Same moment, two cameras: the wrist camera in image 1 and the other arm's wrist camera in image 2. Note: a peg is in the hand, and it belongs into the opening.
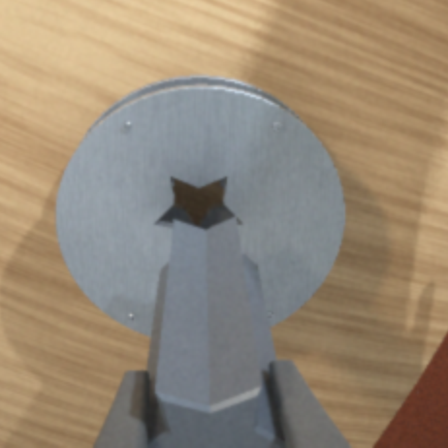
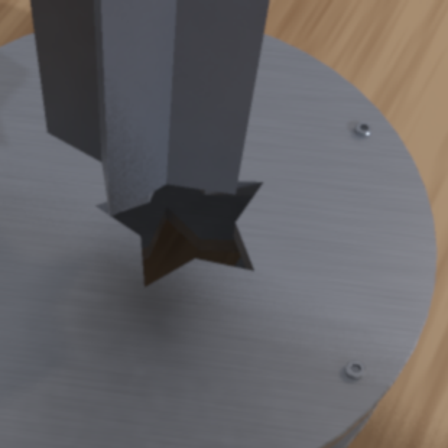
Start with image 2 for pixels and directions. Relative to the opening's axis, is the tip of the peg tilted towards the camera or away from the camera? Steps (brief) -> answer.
If it were straight, the peg would be seen about 40° from end-on
It's seen about 43° from end-on
Its tail end leans 43 - 40 = 3° away from the camera, so its tip points towards the camera
Answer: Towards

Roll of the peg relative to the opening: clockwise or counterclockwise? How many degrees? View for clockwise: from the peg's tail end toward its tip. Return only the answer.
4° counterclockwise

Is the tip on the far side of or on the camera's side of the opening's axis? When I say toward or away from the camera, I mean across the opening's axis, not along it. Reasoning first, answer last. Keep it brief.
Image 2: tip at [151, 144], opening at [185, 216]
Image 1: tip at [207, 253], opening at [198, 211]
Let g be the gap along the axis, d the offset away from image 2's camera, and s the offset to the right in image 2
s ≈ -7.7 mm
In image 2 it looks 13.7 mm out along the axis: 0.58 g + 0.81 d + 0.03 s = 13.7
In image 1 it looks 2.1 mm across the axis (right is positive): -1.0 d - 0.02 s = 2.1
Solving: g = 26.7 mm, d = -1.9 mm
Answer: Camera's side
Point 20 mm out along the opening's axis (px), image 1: [200, 230]
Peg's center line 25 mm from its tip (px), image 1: [208, 283]
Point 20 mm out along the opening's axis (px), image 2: [189, 159]
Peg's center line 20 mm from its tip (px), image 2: [154, 64]
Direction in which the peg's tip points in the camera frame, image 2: [-0.01, 0.48, 0.88]
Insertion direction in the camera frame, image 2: [0.01, 0.44, 0.90]
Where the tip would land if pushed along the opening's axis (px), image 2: [151, 222]
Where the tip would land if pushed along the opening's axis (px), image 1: [204, 226]
